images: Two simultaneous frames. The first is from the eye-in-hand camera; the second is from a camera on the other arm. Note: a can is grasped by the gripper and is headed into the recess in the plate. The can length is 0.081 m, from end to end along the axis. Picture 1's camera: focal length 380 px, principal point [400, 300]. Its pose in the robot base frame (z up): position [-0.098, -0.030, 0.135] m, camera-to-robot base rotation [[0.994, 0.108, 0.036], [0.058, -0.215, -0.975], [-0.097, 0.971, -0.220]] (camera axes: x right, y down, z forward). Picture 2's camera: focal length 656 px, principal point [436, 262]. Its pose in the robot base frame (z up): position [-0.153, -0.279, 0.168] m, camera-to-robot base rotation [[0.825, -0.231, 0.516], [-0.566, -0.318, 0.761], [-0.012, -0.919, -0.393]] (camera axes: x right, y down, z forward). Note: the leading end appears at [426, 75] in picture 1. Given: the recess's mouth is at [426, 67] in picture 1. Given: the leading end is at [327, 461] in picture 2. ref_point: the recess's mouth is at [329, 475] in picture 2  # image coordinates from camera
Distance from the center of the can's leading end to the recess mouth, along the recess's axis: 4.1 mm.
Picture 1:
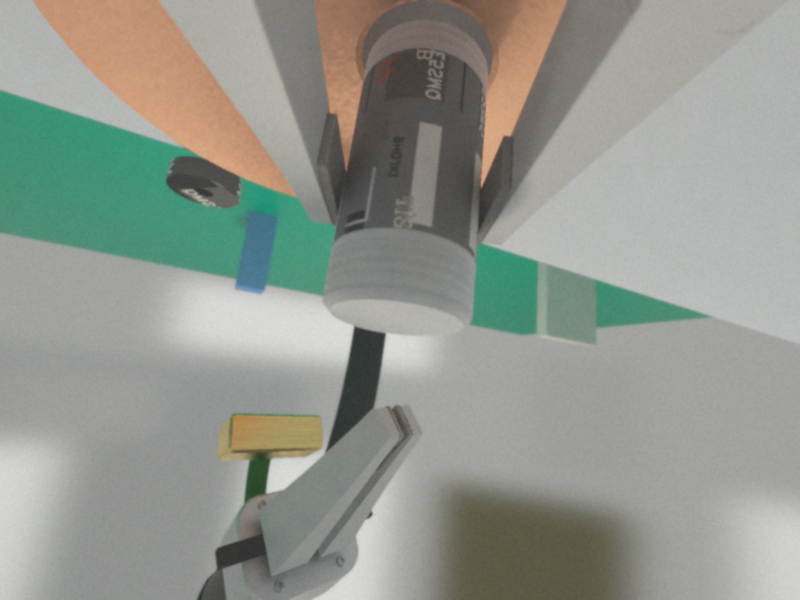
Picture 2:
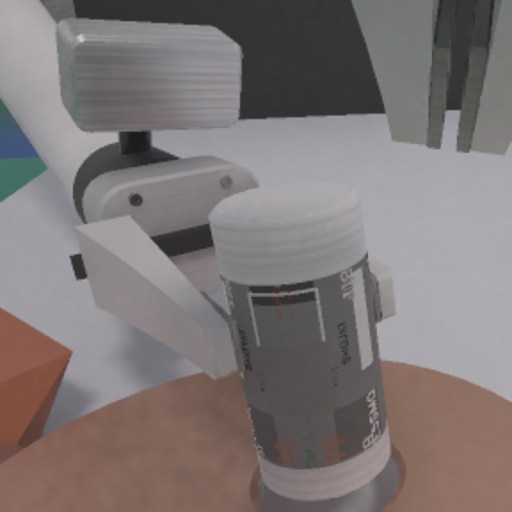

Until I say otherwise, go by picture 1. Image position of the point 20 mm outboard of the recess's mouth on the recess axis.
[420, 121]
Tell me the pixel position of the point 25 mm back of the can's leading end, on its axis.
[418, 140]
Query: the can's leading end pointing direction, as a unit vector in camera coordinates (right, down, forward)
[0.12, -0.95, 0.29]
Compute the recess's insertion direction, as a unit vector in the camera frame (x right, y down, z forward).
[0.10, -0.97, 0.22]
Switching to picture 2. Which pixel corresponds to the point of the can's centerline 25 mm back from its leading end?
[315, 388]
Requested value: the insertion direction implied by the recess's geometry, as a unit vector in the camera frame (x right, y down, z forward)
[0.01, 0.92, 0.39]
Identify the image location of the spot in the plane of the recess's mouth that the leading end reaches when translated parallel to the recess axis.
[328, 472]
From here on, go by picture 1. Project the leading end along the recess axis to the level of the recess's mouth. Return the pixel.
[427, 64]
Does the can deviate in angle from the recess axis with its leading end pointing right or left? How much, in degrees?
1° right
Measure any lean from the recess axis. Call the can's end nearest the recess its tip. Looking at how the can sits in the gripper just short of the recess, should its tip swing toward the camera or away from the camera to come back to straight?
Its tip should swing 4° toward the camera.
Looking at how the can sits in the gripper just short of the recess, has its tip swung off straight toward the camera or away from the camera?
Its tip has swung 4° away from the camera.
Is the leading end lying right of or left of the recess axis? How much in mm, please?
0.4 mm right
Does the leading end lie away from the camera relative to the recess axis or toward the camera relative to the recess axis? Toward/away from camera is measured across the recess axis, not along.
toward
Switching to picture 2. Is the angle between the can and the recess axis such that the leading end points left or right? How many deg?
3° right
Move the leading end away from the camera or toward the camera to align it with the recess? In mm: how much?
1.4 mm toward
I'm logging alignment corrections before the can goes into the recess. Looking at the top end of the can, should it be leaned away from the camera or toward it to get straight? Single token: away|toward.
toward
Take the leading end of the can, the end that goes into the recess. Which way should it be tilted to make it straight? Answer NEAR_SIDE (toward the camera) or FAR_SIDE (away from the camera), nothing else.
FAR_SIDE
